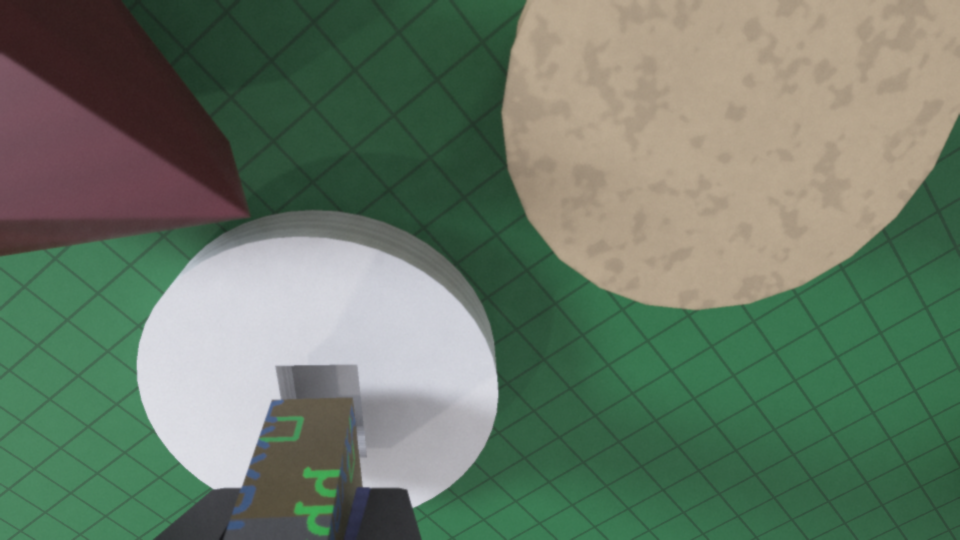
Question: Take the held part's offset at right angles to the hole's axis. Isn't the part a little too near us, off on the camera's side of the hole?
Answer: No
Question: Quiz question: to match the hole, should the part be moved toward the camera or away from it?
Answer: Toward it
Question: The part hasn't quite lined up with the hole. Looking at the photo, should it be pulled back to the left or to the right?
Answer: It should be pulled back to the left.
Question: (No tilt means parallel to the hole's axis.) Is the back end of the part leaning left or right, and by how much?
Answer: Right, 2°
